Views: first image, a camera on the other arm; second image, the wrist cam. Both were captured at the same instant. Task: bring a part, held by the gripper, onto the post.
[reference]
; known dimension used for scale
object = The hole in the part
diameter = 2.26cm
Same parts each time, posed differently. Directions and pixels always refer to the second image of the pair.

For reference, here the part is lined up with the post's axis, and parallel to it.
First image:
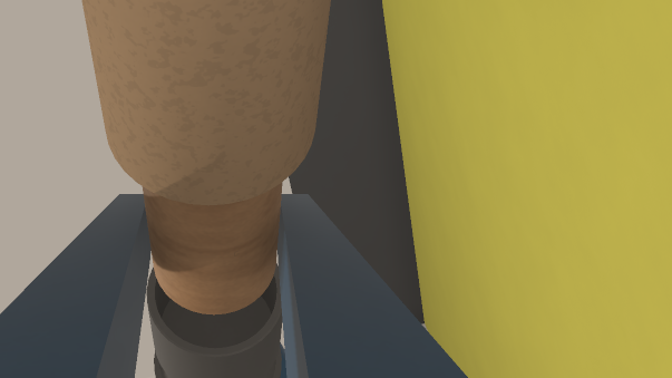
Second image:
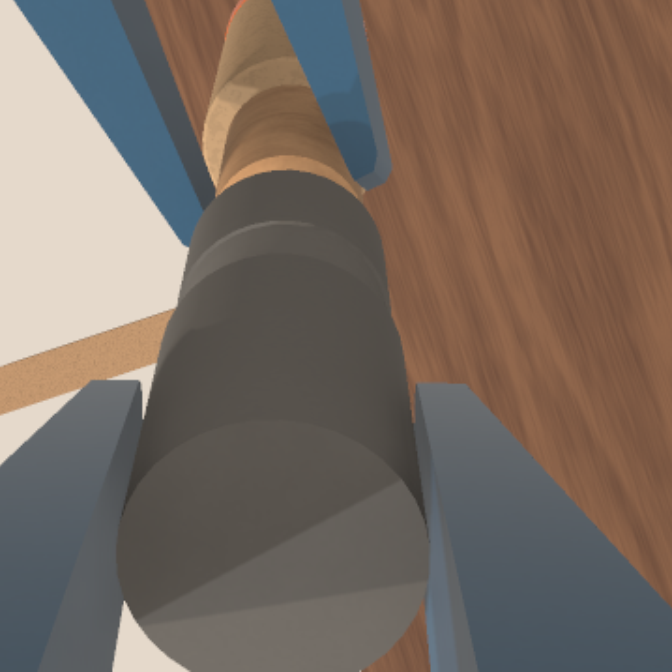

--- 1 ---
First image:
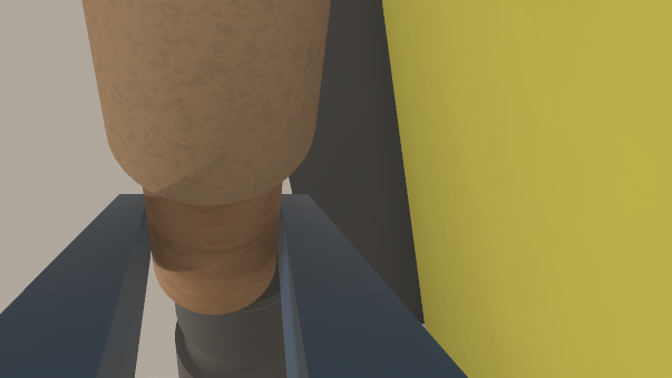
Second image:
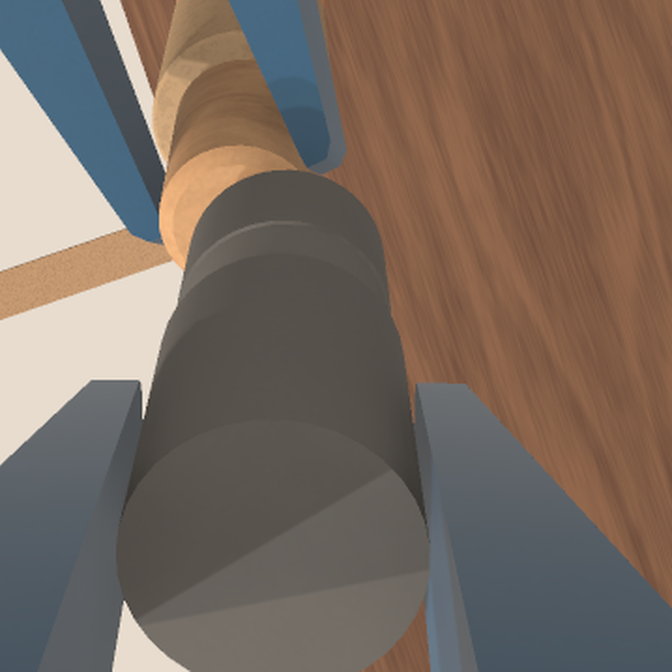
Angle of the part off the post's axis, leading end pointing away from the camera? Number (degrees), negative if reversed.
4

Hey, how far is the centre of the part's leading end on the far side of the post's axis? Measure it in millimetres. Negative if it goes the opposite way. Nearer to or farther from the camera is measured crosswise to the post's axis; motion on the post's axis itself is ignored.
2.8
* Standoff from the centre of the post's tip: 5.1 mm

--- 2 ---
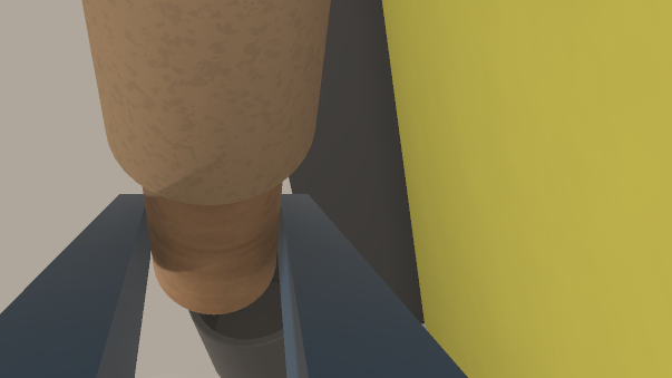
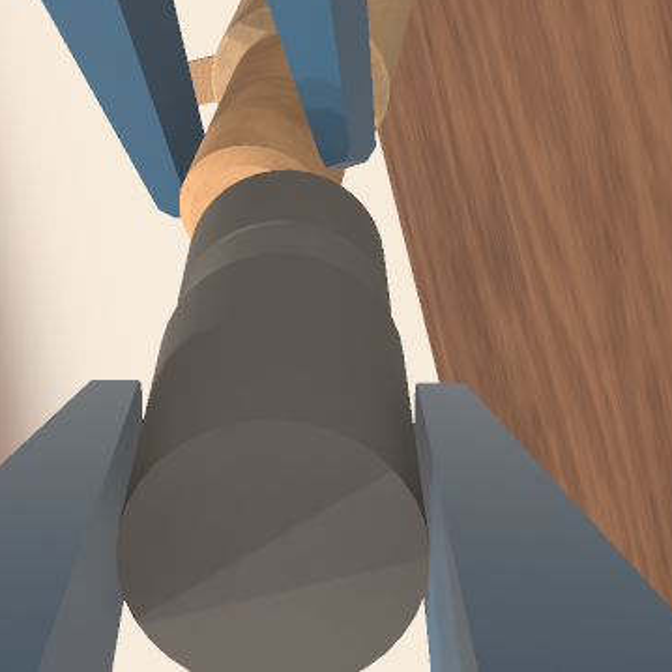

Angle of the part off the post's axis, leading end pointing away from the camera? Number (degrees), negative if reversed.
14

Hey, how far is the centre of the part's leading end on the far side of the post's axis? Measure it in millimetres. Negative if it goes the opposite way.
-3.3
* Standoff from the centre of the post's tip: 11.7 mm

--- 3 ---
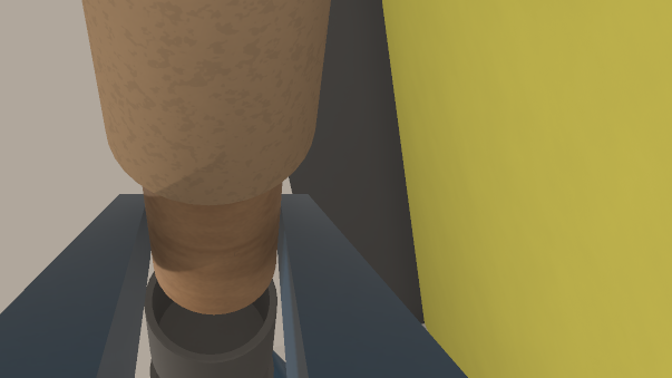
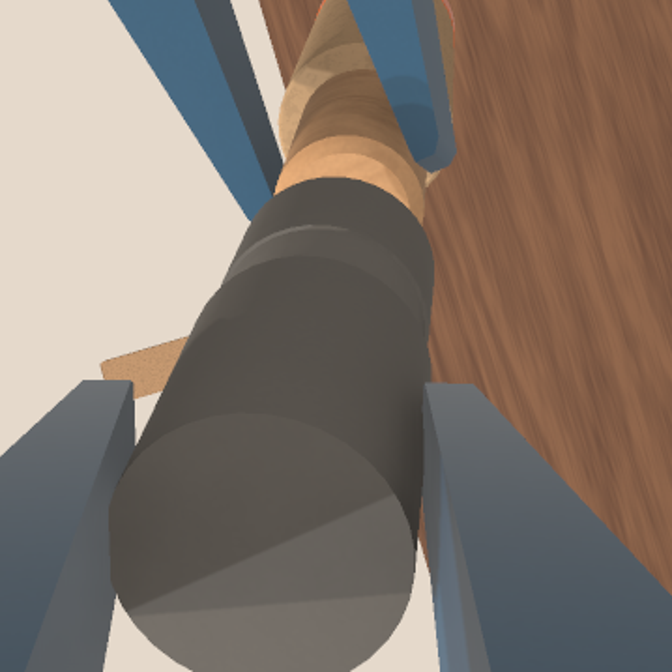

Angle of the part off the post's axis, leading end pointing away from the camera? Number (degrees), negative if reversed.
1

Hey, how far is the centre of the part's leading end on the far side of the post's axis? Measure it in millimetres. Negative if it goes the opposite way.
1.9
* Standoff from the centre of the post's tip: 17.0 mm

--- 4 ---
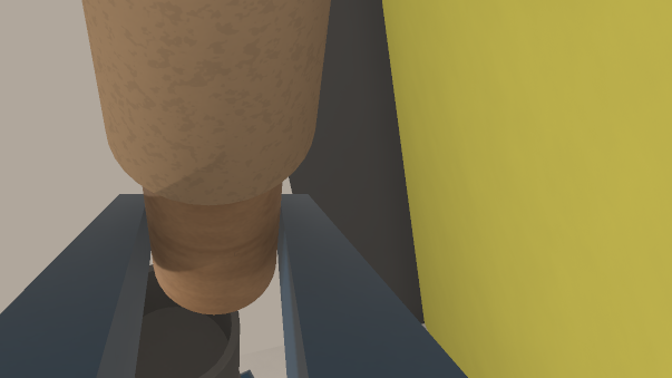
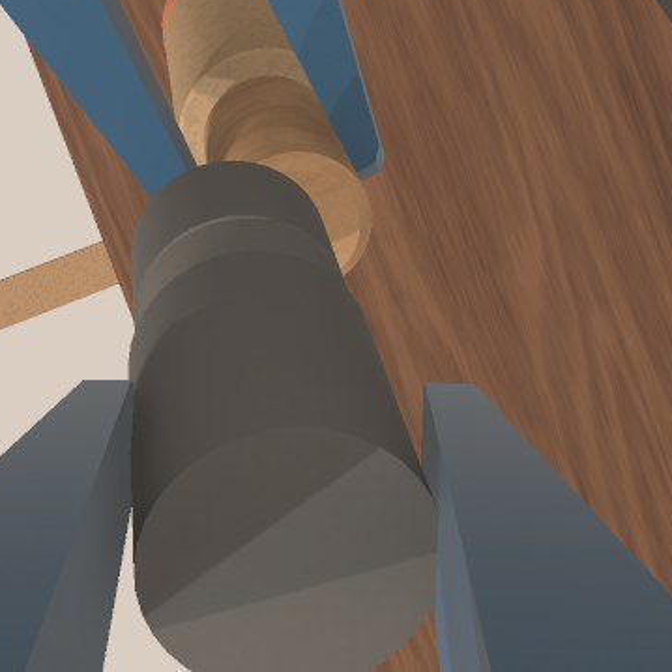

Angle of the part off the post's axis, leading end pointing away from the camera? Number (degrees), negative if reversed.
0

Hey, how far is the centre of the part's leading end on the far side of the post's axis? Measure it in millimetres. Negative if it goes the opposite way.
-4.1
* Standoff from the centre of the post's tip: 11.3 mm
